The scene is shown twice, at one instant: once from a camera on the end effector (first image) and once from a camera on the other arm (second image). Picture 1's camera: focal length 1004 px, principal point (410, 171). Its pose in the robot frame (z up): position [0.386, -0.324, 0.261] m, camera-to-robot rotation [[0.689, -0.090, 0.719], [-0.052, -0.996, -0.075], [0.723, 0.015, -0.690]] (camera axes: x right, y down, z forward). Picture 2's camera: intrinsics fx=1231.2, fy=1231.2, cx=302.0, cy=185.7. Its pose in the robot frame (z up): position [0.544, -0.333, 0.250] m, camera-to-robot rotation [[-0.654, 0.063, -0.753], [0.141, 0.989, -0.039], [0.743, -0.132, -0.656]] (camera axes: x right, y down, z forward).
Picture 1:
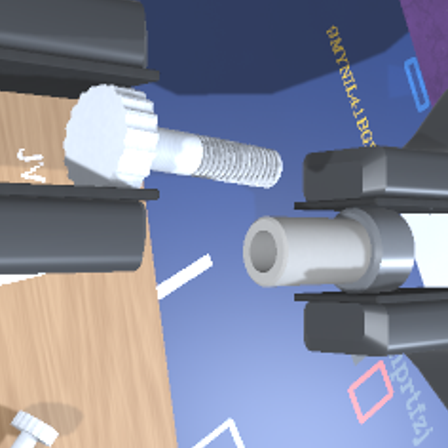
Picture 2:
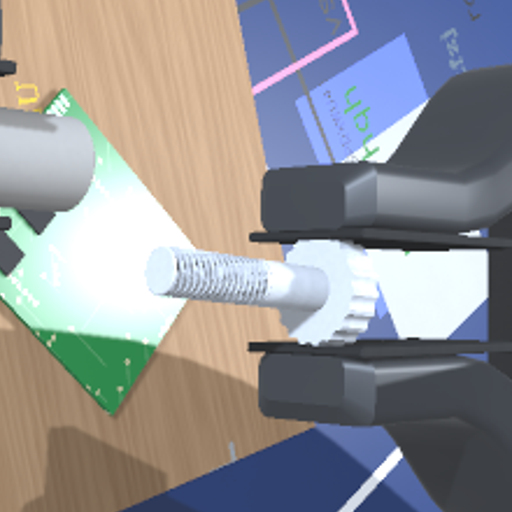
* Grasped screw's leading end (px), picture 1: (269, 168)
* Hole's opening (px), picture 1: (263, 251)
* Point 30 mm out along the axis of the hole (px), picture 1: (51, 253)
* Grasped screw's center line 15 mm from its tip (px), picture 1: (170, 151)
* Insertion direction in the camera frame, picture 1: [0.68, 0.05, 0.73]
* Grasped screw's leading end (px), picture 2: (159, 270)
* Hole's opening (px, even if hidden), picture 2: (68, 164)
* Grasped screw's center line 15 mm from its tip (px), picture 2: (272, 284)
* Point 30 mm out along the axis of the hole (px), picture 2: (281, 187)
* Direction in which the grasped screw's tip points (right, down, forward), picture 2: [-0.71, -0.15, -0.69]
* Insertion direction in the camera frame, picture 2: [-0.68, -0.07, -0.73]
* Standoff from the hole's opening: 5.3 mm
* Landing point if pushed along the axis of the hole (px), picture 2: (115, 268)
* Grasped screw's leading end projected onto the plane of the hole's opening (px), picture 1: (301, 170)
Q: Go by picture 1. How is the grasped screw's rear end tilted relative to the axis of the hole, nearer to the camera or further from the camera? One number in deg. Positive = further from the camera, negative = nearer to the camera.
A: -2
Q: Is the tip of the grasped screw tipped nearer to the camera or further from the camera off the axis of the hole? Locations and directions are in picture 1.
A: Further
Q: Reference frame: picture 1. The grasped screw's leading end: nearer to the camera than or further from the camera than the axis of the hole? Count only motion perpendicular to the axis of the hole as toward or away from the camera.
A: Nearer
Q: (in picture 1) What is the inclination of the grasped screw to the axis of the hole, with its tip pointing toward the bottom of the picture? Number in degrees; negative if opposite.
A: 4
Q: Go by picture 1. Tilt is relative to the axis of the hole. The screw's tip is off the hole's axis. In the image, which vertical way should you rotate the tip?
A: Up
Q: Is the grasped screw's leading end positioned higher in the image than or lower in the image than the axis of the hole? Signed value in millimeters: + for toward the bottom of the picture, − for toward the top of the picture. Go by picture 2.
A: 9.6
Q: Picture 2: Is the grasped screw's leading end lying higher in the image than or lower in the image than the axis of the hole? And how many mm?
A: 9.6 mm lower
